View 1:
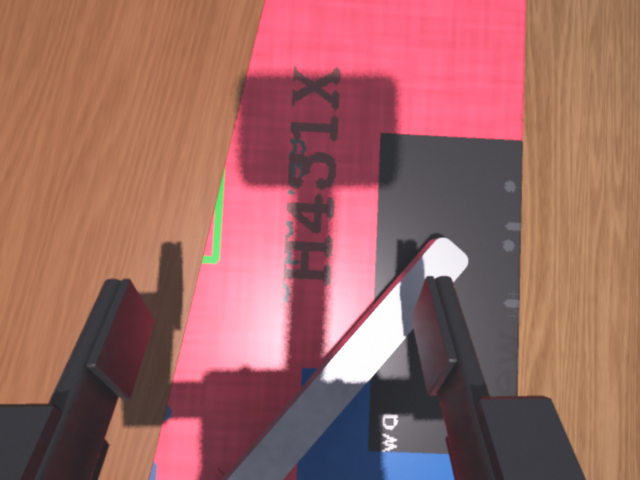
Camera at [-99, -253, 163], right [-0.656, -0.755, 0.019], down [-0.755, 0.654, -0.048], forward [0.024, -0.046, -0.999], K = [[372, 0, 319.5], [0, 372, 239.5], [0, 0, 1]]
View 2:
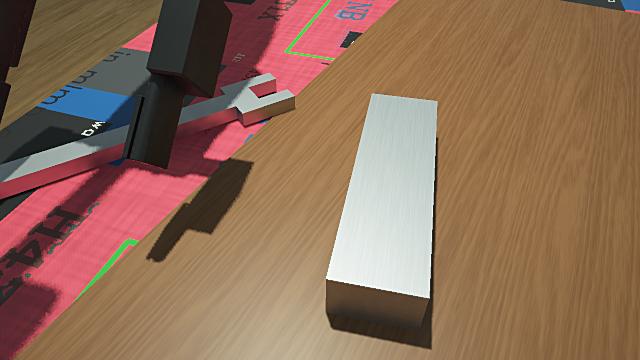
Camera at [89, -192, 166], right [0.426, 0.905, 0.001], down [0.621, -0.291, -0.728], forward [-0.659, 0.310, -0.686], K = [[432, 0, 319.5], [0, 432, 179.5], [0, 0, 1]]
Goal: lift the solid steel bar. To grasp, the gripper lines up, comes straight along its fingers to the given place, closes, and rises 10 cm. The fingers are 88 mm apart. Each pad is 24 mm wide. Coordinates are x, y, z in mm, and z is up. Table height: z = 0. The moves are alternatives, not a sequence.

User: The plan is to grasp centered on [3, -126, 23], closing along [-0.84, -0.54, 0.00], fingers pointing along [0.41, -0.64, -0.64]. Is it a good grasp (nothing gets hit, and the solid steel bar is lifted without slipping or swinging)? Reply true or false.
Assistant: false

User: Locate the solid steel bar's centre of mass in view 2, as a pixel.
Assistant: [390, 189]

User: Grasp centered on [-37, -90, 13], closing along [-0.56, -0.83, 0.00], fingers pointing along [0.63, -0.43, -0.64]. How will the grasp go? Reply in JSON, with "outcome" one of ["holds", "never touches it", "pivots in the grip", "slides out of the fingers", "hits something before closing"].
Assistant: {"outcome": "holds"}

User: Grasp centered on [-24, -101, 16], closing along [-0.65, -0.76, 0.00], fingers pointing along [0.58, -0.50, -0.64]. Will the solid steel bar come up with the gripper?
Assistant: Yes.

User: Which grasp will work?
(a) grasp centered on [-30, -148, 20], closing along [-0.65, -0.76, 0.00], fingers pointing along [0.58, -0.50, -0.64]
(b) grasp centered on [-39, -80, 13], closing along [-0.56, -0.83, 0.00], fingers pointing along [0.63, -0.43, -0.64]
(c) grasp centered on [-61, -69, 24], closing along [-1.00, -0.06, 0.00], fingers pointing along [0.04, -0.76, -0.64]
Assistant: (b)

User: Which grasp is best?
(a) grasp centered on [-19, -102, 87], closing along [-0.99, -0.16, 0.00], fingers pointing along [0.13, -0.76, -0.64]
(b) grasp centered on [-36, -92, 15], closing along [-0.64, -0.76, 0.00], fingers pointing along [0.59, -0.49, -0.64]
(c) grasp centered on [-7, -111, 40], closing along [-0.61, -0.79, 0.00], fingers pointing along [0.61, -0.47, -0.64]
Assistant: (b)
